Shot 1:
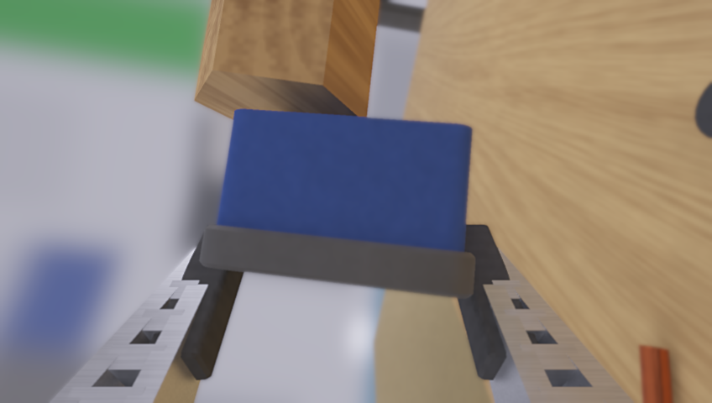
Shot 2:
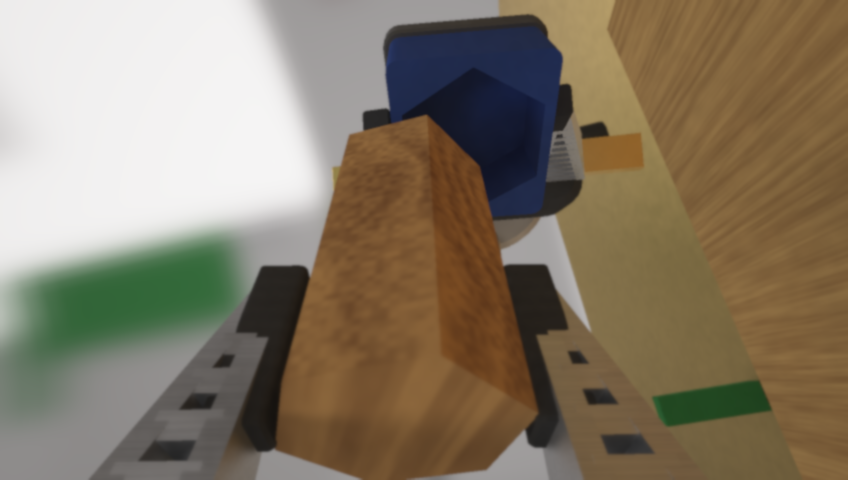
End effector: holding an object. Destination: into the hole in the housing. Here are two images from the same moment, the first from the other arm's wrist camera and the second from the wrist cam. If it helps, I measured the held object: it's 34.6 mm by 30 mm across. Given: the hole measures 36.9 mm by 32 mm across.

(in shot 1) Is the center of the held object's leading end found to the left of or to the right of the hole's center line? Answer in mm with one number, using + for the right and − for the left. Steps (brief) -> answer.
Tip at [281, 112], hole at [360, 154]
Gap along the axis ≈ 5.9 mm
Pushed straight in, it lands at [277, 141]
Its miss has a component of 83.5 px to the left
Scale that way ≈ 4.96 px/mm
Offset = 83.5 / 4.96 = 16.8 mm
Answer: -16.8
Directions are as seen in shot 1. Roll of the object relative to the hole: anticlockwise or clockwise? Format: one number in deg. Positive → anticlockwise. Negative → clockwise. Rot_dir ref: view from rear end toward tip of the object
-20
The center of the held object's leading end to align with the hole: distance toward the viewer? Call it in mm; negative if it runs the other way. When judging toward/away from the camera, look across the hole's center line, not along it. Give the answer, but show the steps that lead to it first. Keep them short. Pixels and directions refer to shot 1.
Shot 1: tip at [281, 112], hole at [360, 154]
Shot 2: tip at [406, 183], hole at [472, 147]
Let g be the gap along the axis, d the offset away from shot 1's camera, and s the offset to the right in shot 1
s ≈ -16.8 mm
In shot 1 it looks 6.5 mm out along the axis: 0.97 g - 0.25 d - 0.03 s = 6.5
In shot 2 it looks 4.0 mm out along the axis: 0.48 g - 0.88 d - 0.03 s = 4.0
Solving: g = 6.0 mm, d = -0.7 mm
Answer: -0.7
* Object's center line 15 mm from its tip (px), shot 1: [291, 43]
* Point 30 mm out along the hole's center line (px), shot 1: [374, 20]
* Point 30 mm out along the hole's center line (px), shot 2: [491, 225]
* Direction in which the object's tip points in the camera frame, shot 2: [-0.02, -0.65, 0.76]
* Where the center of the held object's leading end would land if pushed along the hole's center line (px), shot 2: [407, 170]
